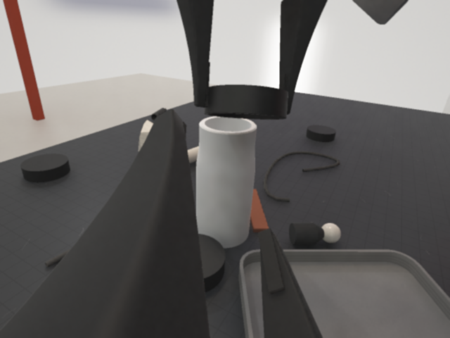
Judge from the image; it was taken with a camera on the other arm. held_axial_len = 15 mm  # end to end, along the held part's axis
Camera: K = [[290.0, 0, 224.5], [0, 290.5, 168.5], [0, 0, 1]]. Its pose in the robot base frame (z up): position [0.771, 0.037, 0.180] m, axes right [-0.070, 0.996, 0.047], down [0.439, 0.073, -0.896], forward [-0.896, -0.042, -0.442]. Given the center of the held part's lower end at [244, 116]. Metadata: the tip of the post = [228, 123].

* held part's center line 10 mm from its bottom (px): [245, 100]
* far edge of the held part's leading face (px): [243, 118]
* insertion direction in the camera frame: [-0.05, 0.90, 0.44]
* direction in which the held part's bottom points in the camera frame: [-0.06, 0.99, 0.12]
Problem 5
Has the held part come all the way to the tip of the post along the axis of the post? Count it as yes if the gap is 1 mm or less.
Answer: no
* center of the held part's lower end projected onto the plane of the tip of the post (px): [242, 146]
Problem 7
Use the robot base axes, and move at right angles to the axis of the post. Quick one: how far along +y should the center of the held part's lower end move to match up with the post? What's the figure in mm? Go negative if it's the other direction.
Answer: -13
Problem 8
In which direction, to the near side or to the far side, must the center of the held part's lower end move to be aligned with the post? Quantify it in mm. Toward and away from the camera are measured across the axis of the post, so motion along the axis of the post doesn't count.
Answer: Can't tell exactly from this view: somewhere between 41 mm to the far side and 53 mm to the far side. I'd look again from closer, or from another side.
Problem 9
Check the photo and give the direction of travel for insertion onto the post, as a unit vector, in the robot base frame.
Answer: [0.00, 0.00, -1.00]
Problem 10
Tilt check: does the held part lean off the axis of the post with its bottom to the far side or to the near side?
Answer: near side
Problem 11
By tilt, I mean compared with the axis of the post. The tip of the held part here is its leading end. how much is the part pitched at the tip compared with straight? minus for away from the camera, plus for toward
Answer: +19°
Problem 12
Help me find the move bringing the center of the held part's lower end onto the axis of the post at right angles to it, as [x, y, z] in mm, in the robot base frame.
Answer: [-47.1, -12.5, 0.0]
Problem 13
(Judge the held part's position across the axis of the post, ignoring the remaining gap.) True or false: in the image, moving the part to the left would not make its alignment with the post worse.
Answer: True
